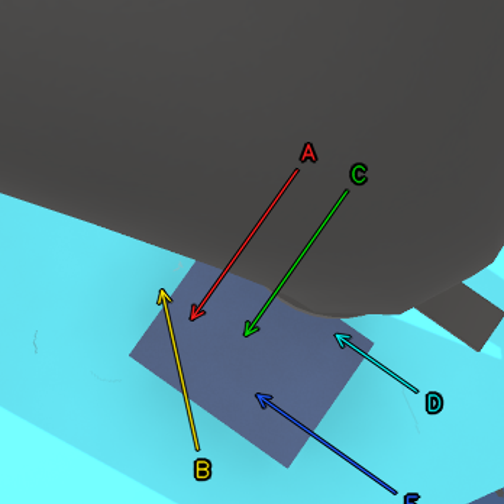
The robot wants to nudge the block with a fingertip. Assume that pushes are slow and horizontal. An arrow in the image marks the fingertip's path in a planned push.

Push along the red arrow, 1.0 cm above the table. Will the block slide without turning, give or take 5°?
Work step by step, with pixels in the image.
The push goes from (297, 170) to (192, 318).
In the image, it goes mostly down.
The center of mass is at (254, 348).
The push's line passes left of the center of mass.
Pushing down, left of the center of mass, turns it counterclockwise.
Answer: No.
